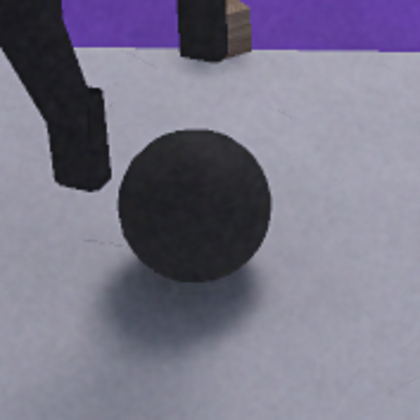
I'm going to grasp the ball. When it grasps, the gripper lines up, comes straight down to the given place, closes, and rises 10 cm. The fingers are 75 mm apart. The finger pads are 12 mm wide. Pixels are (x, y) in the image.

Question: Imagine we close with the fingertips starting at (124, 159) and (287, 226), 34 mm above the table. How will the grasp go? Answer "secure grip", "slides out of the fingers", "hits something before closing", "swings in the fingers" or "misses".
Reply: secure grip
